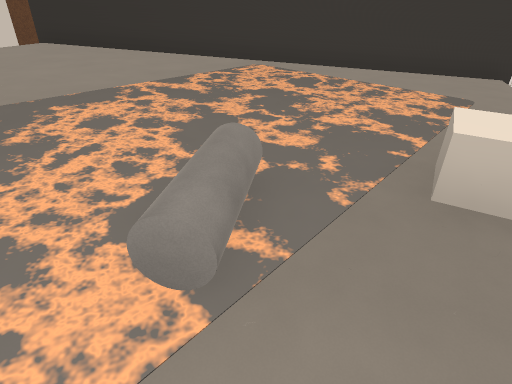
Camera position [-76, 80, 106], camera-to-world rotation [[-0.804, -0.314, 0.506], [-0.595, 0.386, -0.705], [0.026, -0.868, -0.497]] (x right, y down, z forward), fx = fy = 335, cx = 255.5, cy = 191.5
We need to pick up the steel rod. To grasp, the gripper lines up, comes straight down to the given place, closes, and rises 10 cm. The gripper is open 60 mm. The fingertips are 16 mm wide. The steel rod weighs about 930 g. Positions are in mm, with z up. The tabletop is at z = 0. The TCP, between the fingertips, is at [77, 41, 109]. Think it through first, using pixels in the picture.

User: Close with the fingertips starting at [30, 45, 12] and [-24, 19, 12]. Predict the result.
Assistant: Open fingertips: [79, 285] and [235, 312]
Their height above the table: 12 mm
Way in: clear.
Between the pads: nothing. They close 8 mm to the side of it.
Answer: The fingers miss it, and close on air.
